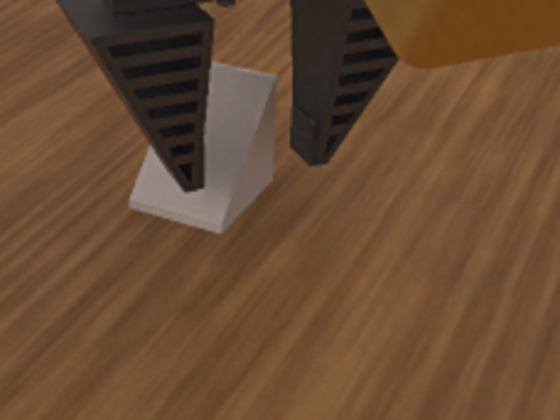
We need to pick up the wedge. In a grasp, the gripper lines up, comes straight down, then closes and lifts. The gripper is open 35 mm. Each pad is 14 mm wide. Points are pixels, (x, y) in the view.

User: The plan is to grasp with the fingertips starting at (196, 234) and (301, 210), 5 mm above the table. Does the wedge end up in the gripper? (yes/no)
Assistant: no
